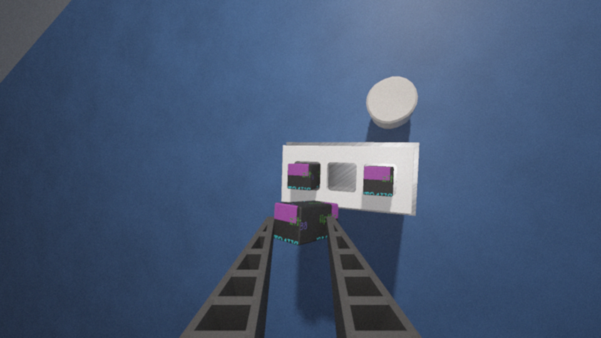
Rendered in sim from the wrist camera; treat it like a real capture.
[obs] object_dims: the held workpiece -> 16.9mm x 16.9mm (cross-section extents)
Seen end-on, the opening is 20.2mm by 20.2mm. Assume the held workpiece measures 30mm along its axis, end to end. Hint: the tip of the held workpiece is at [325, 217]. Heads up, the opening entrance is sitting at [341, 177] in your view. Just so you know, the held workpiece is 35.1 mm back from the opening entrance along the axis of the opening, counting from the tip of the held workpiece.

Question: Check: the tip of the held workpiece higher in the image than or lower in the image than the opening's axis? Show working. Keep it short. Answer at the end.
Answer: Tip at [325, 217], opening at [341, 177]
Gap along the axis ≈ 35.1 mm
Pushed straight in, it lands at [338, 206]
Its miss has a component of 29.0 px toward the bottom of the picture
Scale that way ≈ 1.48 px/mm
Offset = 29.0 / 1.48 = 19.6 mm
So: lower

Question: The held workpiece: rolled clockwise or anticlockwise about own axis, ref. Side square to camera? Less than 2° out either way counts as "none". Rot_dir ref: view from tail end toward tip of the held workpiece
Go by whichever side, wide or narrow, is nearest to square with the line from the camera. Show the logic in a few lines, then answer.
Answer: Across its tip, its midline runs from [324, 232] to [325, 202]
Square to the camera, that would run from [327, 232] to [322, 202]
So it's rolled about 15° clockwise
So: clockwise

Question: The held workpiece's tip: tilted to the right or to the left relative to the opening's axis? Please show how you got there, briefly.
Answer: Tip at [325, 217]
20 mm back along its center line: [300, 221]
If it were straight, that would be at [313, 226]
The difference has a component of 14.5 px to the left
At about 2.0 px/mm, that's 14.5 / 2.0 = 7.2 mm
Its tail end leans asin(7.2 / 20) = 21° that way, so its tip points to the right
So: right

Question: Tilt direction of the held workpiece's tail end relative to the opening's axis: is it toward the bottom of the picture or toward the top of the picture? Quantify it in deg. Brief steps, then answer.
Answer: Tip at [325, 217]
20 mm back along its center line: [300, 221]
If it were straight, that would be at [313, 226]
The difference has a component of 3.3 px toward the top of the picture
At about 2.09 px/mm, that's 3.3 / 2.09 = 1.6 mm
Its tail end leans asin(1.6 / 20) = 5° that way, so its tip points toward the bottom of the picture
So: up, 5°

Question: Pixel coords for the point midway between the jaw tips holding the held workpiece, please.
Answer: [300, 219]
